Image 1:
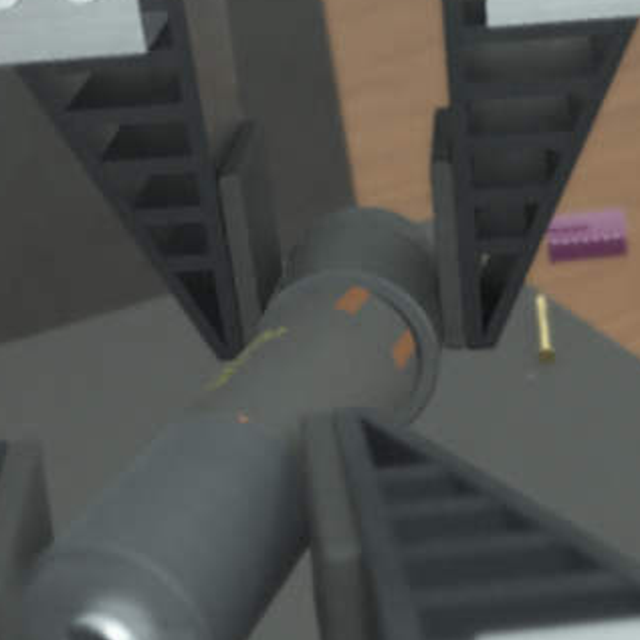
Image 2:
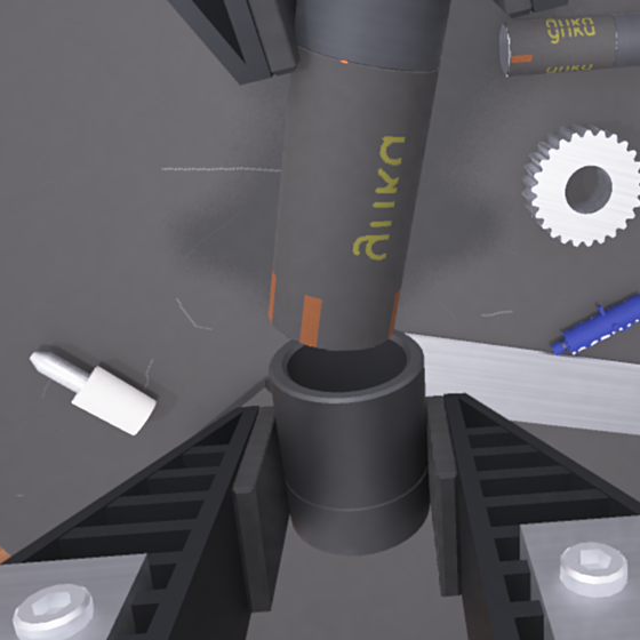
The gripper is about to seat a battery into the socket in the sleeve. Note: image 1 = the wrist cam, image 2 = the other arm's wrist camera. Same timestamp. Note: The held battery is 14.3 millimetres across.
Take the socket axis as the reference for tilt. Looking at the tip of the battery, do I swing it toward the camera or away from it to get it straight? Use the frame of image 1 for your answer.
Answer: Away

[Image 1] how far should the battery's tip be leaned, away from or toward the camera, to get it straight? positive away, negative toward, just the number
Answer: +3.9°

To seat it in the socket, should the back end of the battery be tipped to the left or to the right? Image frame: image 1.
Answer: right

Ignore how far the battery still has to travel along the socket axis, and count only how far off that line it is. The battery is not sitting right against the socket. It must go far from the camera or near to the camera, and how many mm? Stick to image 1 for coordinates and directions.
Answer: Far from the camera, by 3.6 mm.
